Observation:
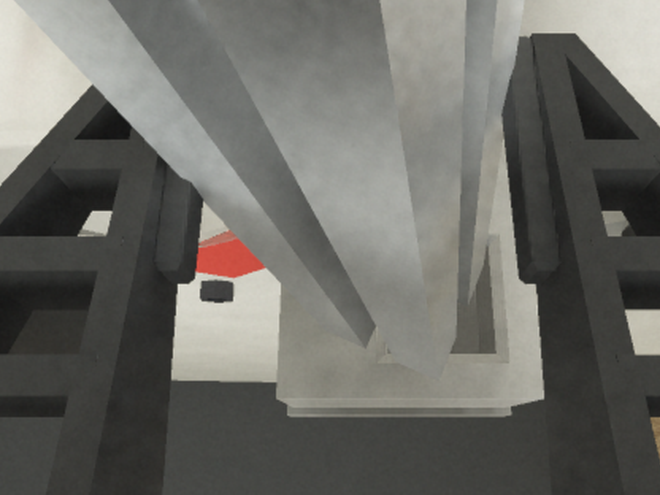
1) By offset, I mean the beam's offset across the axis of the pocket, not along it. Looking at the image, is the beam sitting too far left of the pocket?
Yes
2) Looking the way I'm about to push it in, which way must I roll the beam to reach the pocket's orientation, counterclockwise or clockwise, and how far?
Counterclockwise, 24°.
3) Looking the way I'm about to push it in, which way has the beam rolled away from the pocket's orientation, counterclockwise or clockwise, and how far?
Clockwise, 24°.
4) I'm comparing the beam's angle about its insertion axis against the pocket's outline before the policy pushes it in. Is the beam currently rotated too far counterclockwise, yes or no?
No.
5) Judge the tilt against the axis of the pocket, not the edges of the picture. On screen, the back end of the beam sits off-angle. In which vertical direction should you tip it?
Down
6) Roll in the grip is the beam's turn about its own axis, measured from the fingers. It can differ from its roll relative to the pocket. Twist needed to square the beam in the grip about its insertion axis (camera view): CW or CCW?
CCW
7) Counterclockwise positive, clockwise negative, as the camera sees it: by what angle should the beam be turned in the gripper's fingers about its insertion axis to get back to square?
24°
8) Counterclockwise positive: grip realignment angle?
+24°
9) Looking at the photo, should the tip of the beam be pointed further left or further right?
It should be pointed further left.
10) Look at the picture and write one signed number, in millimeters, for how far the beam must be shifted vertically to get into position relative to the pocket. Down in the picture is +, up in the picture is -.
-3.6 mm
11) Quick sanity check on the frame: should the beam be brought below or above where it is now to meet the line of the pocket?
Above
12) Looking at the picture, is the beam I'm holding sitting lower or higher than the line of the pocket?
lower
